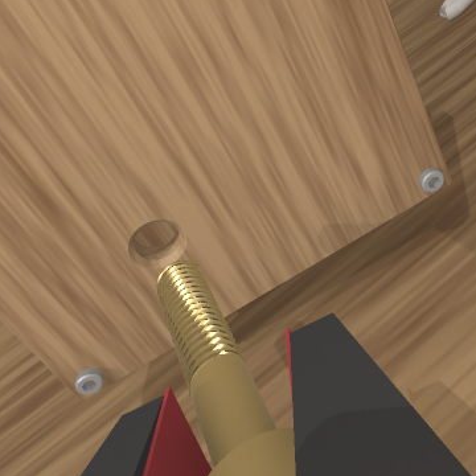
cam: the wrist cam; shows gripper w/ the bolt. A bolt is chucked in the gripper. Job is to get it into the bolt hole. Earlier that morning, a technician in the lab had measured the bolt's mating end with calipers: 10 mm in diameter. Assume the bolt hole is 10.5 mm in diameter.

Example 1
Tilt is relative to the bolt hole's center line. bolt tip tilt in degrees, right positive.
-7
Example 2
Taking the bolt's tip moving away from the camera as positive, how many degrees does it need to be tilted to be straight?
-7°
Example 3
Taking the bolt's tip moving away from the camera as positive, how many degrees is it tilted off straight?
7°
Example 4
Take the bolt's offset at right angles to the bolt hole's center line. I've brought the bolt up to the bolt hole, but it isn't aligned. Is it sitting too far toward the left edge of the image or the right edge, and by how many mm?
The right edge, 3.2 mm
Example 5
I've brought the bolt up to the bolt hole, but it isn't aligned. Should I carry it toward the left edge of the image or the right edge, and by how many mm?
The left edge, 3.2 mm
